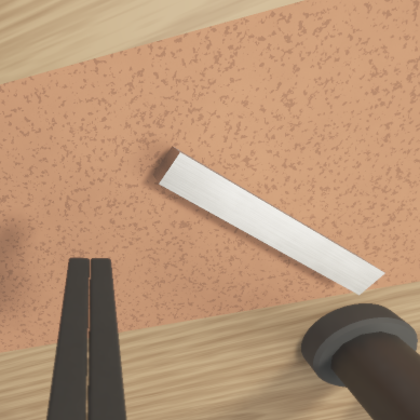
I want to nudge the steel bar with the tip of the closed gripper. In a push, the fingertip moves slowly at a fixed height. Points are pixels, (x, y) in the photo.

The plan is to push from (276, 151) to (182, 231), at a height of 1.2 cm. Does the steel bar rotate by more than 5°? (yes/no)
yes
